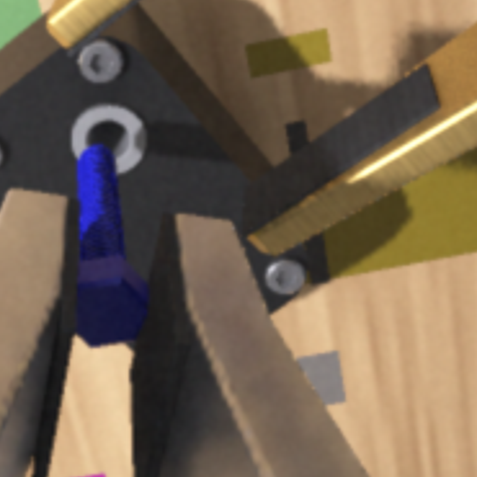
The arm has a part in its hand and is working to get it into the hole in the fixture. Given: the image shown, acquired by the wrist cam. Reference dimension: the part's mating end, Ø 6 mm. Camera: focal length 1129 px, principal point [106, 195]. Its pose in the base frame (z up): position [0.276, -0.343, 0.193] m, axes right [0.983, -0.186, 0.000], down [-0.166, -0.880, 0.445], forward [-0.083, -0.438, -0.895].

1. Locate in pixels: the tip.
[97, 162]
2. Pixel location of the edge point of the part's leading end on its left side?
[77, 162]
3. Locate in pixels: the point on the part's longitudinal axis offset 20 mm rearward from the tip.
[100, 226]
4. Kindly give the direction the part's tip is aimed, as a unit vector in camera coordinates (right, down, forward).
[-0.03, -0.46, 0.89]
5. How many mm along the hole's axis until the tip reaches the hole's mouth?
10.2 mm
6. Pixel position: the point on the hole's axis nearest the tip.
[109, 168]
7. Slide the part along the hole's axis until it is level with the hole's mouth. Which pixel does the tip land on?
[97, 135]
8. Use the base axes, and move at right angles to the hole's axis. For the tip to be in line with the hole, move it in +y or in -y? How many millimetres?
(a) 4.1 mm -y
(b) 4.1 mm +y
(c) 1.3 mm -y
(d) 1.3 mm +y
c
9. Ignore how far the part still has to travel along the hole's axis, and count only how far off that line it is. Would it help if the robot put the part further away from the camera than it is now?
Yes
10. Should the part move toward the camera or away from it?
away
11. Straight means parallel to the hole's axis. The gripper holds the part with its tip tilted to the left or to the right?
The tip is tilted to the left.
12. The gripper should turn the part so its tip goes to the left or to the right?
So the tip goes to the right.
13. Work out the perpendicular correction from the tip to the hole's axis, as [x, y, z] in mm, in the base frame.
[1.6, -1.3, 0.0]
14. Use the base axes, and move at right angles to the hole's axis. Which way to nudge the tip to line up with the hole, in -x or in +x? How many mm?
1.6 mm +x
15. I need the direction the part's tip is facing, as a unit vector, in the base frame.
[-0.03, 0.02, -1.00]
